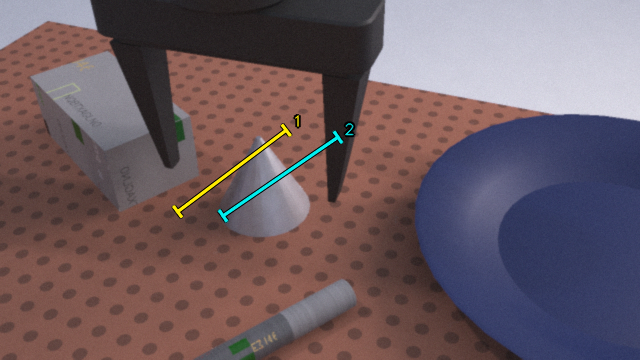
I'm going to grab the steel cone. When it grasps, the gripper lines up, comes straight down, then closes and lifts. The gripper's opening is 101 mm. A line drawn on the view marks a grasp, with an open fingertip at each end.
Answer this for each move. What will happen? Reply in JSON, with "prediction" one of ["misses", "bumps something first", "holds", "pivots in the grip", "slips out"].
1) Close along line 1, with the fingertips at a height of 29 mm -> {"prediction": "slips out"}
